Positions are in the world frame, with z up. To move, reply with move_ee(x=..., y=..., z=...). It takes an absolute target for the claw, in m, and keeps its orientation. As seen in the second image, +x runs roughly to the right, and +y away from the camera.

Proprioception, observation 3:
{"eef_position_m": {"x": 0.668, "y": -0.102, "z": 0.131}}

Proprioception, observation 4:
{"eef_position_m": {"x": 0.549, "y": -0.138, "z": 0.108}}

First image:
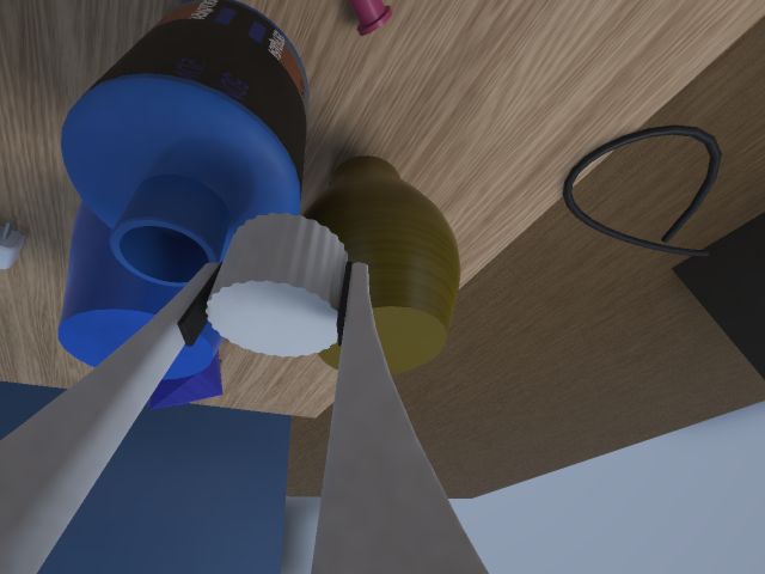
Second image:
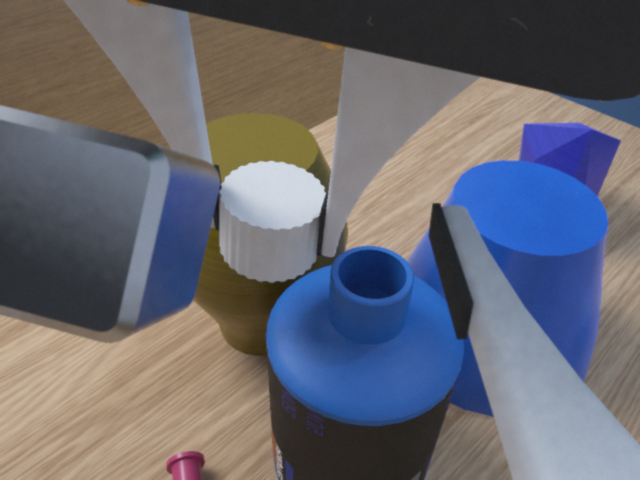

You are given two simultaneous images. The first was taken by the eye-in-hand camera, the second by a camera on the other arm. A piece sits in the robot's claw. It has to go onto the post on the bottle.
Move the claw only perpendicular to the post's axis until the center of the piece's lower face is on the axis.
move_ee(x=0.581, y=-0.149, z=0.108)

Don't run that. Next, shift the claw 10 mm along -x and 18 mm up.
move_ee(x=0.539, y=-0.138, z=0.126)

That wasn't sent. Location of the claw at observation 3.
{"x": 0.668, "y": -0.102, "z": 0.131}

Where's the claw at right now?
{"x": 0.549, "y": -0.138, "z": 0.108}
